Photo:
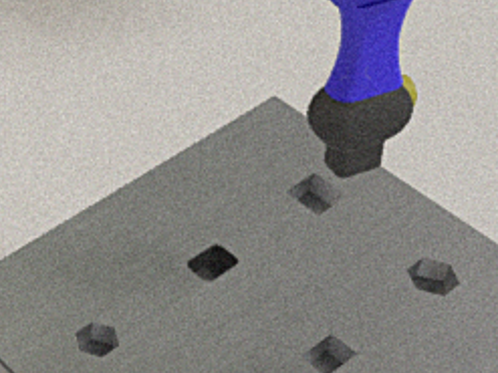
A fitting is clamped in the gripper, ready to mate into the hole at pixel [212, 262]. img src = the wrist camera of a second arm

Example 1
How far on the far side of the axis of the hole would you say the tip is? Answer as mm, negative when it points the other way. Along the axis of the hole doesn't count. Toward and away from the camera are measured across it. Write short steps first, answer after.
Tip at [352, 163], hole at [212, 262]
Gap along the axis ≈ 30.9 mm
Pushed straight in, it lands at [315, 292]
Its miss has a component of 7.8 px toward the camera
Scale that way ≈ 4.09 px/mm
Offset = 7.8 / 4.09 = 1.9 mm
Answer: -1.9
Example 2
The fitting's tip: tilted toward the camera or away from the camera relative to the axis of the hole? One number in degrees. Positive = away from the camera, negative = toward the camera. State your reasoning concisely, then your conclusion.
Tip at [352, 163]
20 mm back along its center line: [367, 54]
If it were straight, that would be at [381, 61]
The difference has a component of 5.6 px away from the camera
At about 4.19 px/mm, that's 5.6 / 4.19 = 1.3 mm
Its upper end leans asin(1.3 / 20) = 4° that way, so its tip points toward the camera
Answer: -4
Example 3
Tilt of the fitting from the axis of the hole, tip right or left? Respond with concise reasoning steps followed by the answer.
Tip at [352, 163]
20 mm back along its center line: [367, 54]
If it were straight, that would be at [381, 61]
The difference has a component of 14.3 px left
At about 7.12 px/mm, that's 14.3 / 7.12 = 2.0 mm
Its upper end leans asin(2.0 / 20) = 6° that way, so its tip points right
Answer: right
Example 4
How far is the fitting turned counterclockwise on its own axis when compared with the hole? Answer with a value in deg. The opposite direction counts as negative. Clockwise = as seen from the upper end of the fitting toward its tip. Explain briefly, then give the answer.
Across its tip, its midline runs from [330, 170] to [374, 157]
Matched to the hole, that would run from [335, 174] to [368, 153]
So it's rolled about 19° clockwise
Answer: -19
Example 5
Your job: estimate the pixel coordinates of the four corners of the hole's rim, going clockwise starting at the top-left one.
[184, 264], [217, 242], [240, 261], [208, 283]
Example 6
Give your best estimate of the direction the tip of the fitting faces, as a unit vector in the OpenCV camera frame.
[0.09, 0.72, 0.69]
